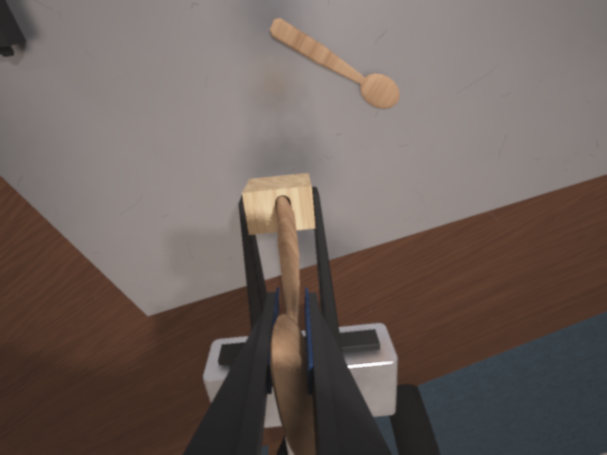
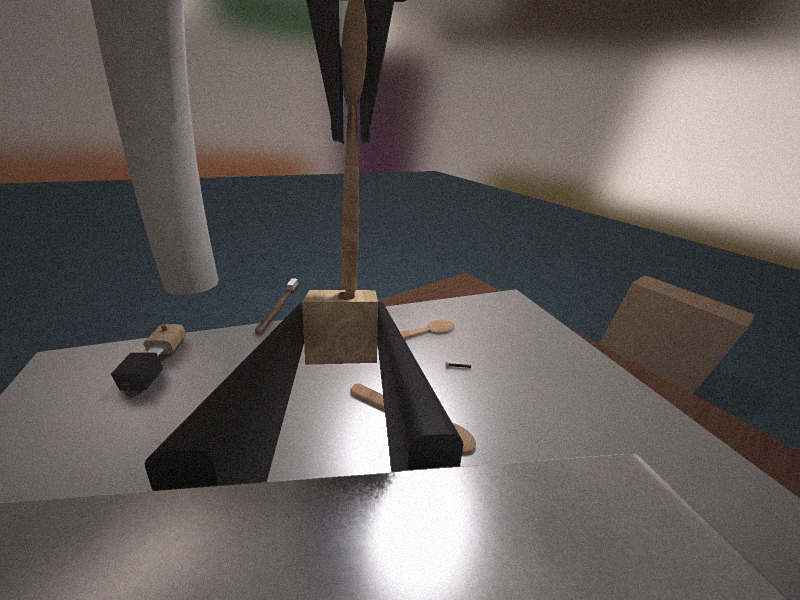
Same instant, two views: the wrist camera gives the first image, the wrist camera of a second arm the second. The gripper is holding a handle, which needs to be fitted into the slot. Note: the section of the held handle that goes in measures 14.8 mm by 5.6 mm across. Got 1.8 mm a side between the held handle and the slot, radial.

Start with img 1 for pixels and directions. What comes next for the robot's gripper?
Swing the handle's tail end 3° to the left and 8° toward the viewer, pivoting on its leading end. Turn it 21° clockwise, as seen from its tail end. Shift the handle 4.0 mm away from the viewer. Then guide it straight in.
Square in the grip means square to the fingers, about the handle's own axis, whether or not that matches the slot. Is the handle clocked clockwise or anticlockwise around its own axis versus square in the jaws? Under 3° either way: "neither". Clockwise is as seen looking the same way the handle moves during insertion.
anticlockwise
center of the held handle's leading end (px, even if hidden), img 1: (285, 204)
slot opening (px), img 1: (283, 210)
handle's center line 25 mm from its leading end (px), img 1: (287, 225)
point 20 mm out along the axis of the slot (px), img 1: (283, 222)
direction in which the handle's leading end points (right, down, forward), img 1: [-0.07, -0.48, 0.87]
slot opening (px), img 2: (346, 295)
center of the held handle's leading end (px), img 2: (349, 291)
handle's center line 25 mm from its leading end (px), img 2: (349, 249)
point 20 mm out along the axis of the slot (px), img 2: (346, 260)
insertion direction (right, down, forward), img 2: [-0.04, 0.96, 0.27]
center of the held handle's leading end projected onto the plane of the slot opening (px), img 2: (349, 293)
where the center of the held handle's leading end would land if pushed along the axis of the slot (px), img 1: (285, 203)
